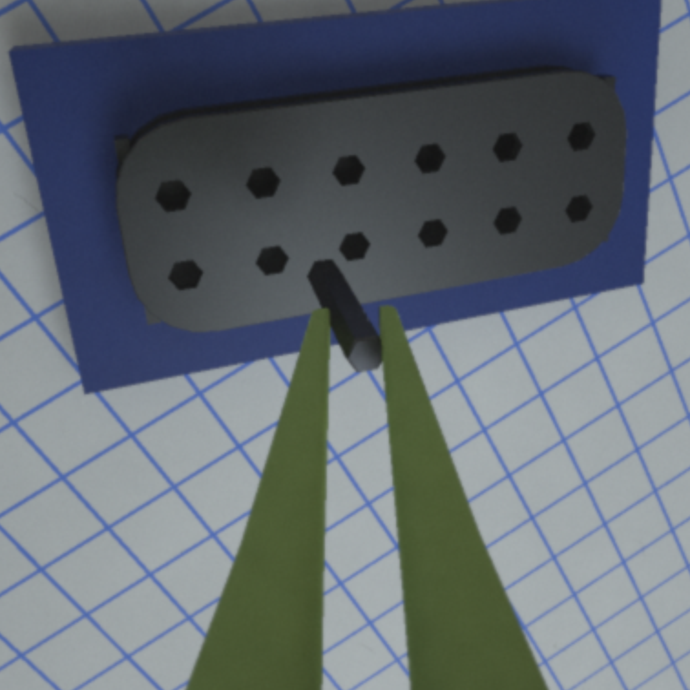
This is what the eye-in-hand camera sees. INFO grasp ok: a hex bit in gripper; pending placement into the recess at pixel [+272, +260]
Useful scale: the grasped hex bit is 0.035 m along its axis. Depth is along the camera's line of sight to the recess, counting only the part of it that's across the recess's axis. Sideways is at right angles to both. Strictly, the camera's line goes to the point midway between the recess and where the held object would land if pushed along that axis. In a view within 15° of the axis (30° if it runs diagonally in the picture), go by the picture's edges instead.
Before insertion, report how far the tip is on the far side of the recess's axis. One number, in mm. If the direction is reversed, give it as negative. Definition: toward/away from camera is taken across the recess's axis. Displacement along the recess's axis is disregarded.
-3.5
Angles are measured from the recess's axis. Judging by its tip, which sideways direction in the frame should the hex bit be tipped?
Left
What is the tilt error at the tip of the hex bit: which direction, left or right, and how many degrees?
Right, 2.2°
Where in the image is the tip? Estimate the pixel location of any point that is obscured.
(323, 273)
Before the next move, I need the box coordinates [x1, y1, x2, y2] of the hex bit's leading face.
[309, 260, 338, 286]
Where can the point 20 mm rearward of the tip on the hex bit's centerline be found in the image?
(346, 315)
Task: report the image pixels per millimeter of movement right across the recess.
4.4
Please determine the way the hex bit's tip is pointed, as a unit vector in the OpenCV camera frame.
[-0.24, -0.33, 0.91]
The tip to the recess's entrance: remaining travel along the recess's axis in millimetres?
26.8 mm
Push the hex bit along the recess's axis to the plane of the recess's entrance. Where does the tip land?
(296, 230)
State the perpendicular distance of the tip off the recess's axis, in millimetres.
8.8 mm
